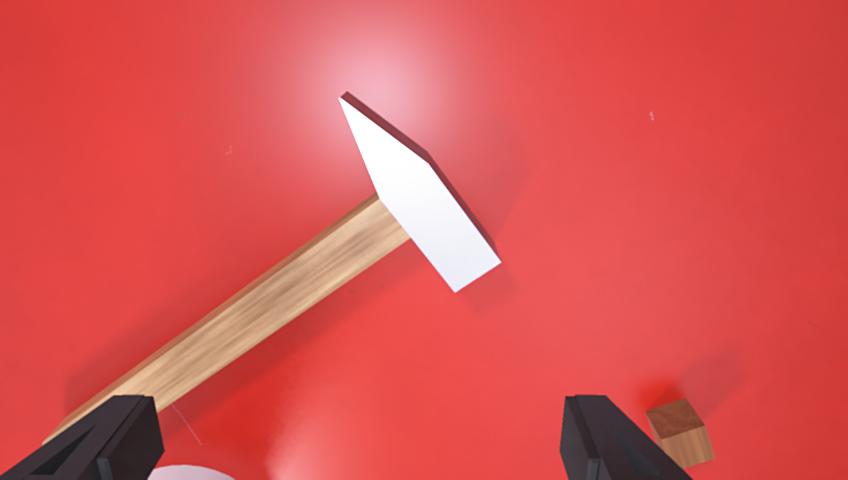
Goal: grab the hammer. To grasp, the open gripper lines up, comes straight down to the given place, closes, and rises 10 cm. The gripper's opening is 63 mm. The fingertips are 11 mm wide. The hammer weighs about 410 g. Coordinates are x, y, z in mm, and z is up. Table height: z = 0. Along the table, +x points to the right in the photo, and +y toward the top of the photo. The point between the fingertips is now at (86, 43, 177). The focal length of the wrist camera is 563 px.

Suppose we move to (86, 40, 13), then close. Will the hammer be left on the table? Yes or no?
No

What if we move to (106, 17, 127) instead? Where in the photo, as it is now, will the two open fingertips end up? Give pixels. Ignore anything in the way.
(342, 376) and (587, 376)

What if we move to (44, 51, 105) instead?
(120, 224) and (351, 224)
